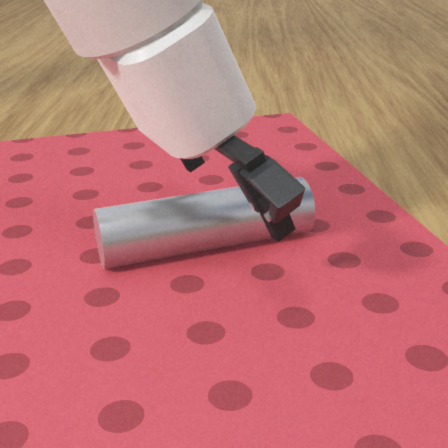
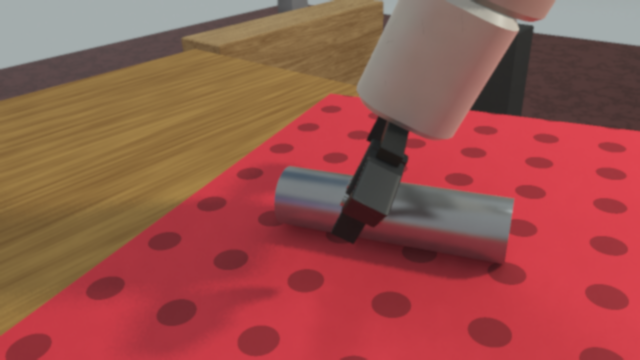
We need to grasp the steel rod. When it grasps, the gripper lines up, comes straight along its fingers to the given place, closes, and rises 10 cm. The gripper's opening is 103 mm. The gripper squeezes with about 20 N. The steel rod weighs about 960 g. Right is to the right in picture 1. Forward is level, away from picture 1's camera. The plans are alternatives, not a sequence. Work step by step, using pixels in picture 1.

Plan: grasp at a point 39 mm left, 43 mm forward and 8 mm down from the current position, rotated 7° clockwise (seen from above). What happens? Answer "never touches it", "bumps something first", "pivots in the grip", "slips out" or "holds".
Open fingertips: (154, 155) and (198, 212)
Their height above the table: 24 mm
Way in: a finger hits the steel rod at (180, 200).
Answer: bumps something first

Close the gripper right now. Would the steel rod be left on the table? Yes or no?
Open fingertips: (197, 167) and (280, 230)
Their height above the table: 32 mm
Way in: clear.
The fingers overlap it by 6 mm from their tips.
They meet a corner or a slope.
That's too steep for friction to hold.
Answer: Yes

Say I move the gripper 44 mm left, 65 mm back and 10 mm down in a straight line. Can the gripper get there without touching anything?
Path of the gripper's tip: (234, 195) to (151, 266)
Height above the table: 32 mm to 23 mm
After 52 mm, a finger hits the steel rod at (140, 210).
Answer: No

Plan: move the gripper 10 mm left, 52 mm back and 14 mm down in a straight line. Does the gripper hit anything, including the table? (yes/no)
Path of the gripper's tip: (234, 195) to (216, 260)
Height above the table: 32 mm to 18 mm
After 37 mm, a finger hits the steel rod at (177, 208).
Answer: yes
